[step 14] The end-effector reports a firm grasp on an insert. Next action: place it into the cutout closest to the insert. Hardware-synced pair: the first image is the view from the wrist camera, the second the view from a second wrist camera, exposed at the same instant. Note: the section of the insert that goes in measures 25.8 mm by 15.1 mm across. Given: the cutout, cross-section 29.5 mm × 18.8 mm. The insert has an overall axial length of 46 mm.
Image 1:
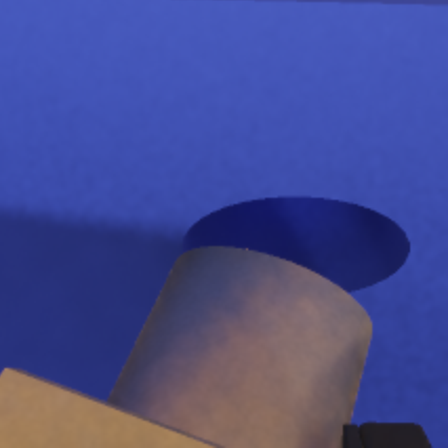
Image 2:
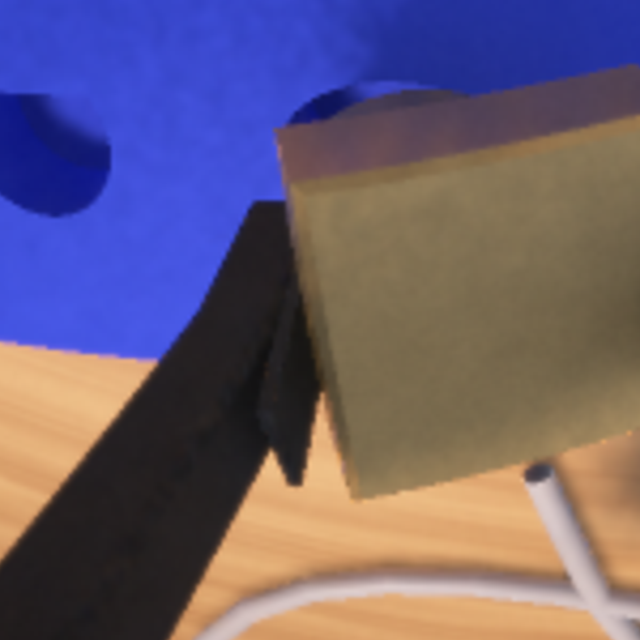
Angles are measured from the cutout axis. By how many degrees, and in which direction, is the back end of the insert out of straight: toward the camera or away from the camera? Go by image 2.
8°, toward the camera
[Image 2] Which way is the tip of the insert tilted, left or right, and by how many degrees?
Left, 19 degrees
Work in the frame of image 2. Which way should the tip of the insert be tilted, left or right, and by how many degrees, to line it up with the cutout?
Right, 19 degrees
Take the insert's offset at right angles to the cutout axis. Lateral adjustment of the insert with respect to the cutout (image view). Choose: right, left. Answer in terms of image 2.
Left
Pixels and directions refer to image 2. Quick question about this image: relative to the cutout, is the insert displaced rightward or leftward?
It's displaced rightward.
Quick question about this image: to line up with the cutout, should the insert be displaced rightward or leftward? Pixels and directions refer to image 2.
It should be displaced leftward.
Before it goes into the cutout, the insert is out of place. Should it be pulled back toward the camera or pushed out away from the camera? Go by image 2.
Pushed out
